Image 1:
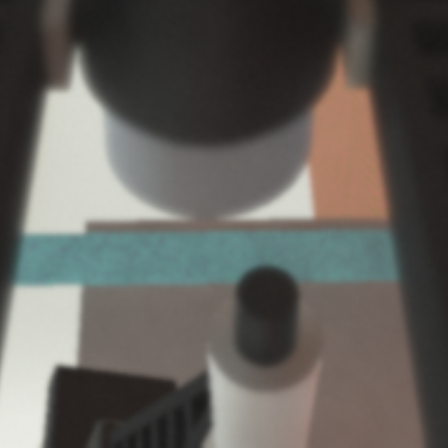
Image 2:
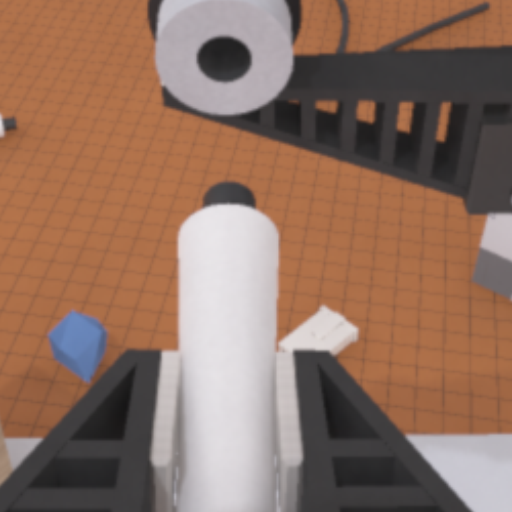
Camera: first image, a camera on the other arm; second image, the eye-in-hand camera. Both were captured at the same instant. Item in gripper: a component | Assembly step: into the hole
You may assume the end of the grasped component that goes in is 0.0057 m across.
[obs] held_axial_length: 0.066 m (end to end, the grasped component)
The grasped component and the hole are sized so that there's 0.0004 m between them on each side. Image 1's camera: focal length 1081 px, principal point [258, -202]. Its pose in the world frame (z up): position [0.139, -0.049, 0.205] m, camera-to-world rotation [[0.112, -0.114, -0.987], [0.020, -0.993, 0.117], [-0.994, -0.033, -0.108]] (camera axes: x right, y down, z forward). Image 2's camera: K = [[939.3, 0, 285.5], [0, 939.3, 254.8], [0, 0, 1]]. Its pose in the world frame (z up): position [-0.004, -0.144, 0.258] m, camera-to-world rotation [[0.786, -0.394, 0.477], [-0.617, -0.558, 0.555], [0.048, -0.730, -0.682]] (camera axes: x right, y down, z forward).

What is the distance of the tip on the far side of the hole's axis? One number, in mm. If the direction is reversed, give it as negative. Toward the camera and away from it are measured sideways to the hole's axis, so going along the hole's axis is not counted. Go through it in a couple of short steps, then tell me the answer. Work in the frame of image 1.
Image 1: tip at [267, 292], hole at [208, 133]
Image 2: tip at [229, 200], hole at [224, 59]
Let g be the gap along the axis, d the offset away from image 1's camera, and s the offset to the right in image 1
s ≈ 5.2 mm
In image 1 it looks 13.2 mm out along the axis: 0.69 g - 0.73 d + 0.03 s = 13.2
In image 2 it looks 0.8 mm across the axis (right is positive): -1.0 d + 0.1 s = 0.8
Solving: g = 18.6 mm, d = -0.3 mm
Answer: -0.3
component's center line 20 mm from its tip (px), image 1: [261, 427]
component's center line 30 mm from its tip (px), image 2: [227, 438]
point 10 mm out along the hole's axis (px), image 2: [223, 112]
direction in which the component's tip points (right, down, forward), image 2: [-0.04, -0.72, 0.69]
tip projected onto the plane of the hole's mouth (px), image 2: [230, 95]
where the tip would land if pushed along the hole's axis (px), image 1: [274, 138]
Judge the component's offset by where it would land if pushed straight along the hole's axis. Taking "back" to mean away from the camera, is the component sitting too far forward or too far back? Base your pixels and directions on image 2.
too far back
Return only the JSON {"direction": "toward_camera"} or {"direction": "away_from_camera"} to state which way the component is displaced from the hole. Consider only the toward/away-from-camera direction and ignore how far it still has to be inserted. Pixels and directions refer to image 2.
{"direction": "away_from_camera"}
